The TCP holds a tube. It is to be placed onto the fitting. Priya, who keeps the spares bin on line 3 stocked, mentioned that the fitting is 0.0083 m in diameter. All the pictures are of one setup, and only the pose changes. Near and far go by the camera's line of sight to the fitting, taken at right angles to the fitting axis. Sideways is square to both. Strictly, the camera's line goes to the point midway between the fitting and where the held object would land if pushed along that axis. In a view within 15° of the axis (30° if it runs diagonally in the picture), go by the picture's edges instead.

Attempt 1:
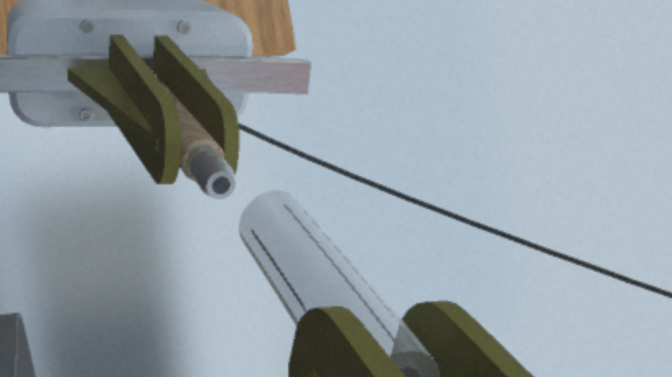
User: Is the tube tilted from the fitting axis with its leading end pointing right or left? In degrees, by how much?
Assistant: 0 deg

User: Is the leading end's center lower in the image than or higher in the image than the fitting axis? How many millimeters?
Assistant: 0.2 mm higher

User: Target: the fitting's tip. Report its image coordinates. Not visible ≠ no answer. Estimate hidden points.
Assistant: (221, 185)

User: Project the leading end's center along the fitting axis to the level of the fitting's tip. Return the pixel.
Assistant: (241, 184)

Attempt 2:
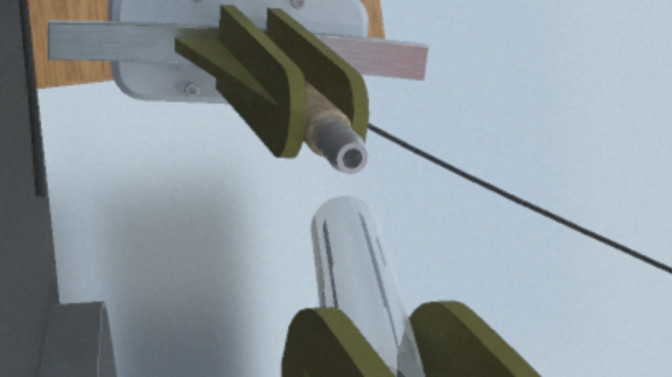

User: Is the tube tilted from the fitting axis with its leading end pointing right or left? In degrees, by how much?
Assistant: 12 deg right

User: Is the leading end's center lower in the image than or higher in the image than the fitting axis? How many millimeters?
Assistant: 13.1 mm lower

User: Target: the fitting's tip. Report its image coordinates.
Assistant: (352, 158)

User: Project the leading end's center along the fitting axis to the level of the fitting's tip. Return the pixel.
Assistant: (338, 220)

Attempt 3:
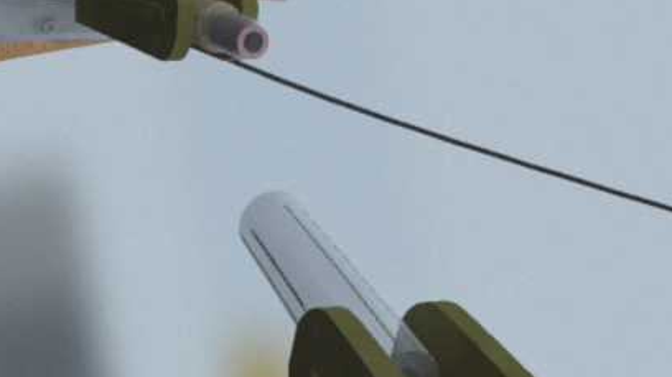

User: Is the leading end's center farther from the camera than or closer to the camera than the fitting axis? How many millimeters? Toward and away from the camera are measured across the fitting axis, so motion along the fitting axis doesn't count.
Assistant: 20.8 mm farther

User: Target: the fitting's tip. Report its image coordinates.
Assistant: (253, 42)

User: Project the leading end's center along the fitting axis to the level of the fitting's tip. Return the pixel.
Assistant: (254, 206)

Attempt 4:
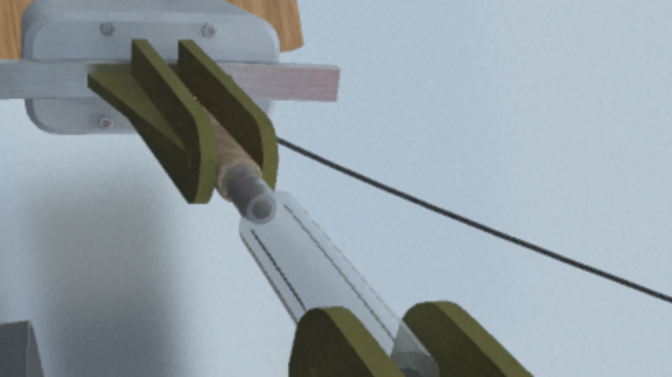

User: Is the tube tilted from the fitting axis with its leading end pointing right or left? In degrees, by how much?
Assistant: 0 deg

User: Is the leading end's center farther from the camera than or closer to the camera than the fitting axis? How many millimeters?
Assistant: 0.0 mm

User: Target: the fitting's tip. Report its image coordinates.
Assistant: (262, 209)

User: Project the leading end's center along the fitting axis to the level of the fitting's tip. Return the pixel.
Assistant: (262, 209)

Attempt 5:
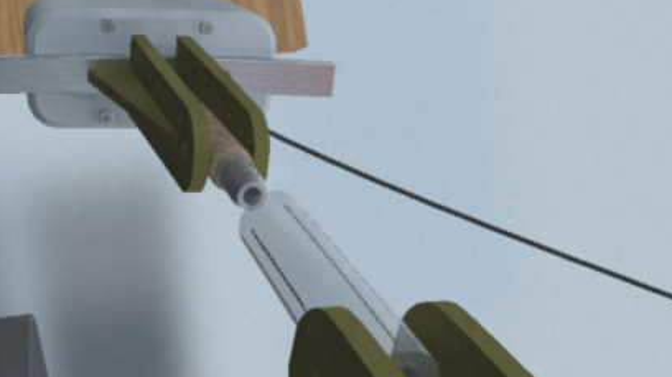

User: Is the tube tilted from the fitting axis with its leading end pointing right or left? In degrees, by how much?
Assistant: 0 deg

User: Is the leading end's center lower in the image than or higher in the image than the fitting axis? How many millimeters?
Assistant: 0.1 mm lower

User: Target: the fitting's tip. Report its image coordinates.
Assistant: (252, 196)

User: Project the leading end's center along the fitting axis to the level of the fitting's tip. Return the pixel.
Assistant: (252, 196)

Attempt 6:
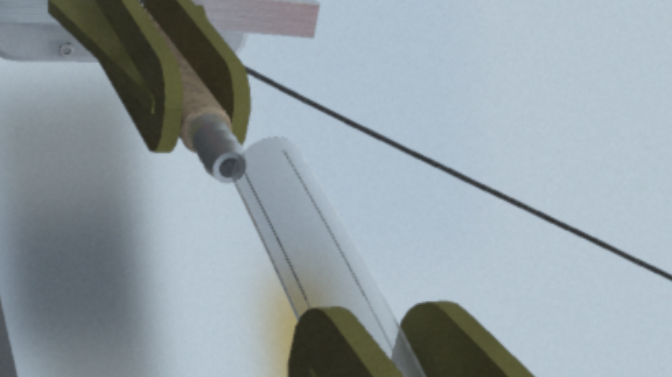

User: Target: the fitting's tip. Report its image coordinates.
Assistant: (229, 167)

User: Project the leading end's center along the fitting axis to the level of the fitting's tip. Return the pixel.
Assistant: (264, 162)

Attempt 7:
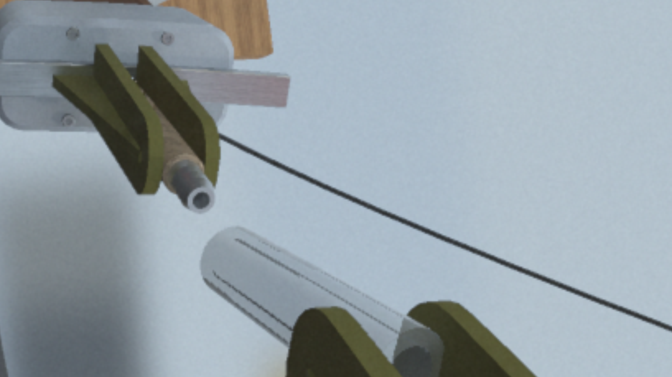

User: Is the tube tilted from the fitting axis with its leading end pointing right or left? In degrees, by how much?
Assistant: 8 deg left

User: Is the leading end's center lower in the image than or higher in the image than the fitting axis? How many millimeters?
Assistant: 1.1 mm lower

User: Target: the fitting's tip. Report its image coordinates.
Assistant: (201, 200)

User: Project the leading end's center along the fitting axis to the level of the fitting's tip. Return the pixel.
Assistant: (195, 205)

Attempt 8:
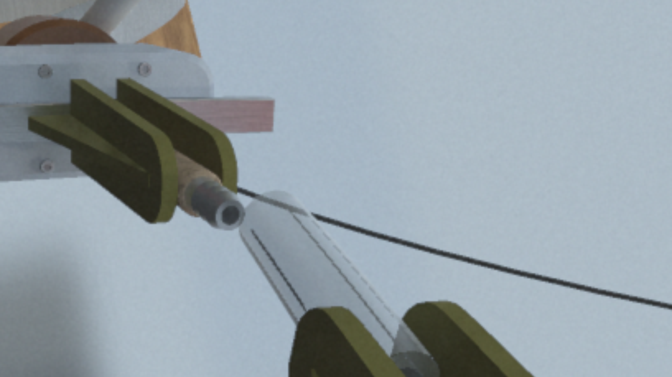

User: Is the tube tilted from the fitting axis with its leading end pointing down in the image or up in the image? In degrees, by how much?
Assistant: 10 deg up

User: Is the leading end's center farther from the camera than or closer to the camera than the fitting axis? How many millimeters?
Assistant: 3.9 mm farther

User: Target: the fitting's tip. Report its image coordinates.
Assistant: (230, 215)

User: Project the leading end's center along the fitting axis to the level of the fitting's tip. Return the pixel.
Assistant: (253, 210)
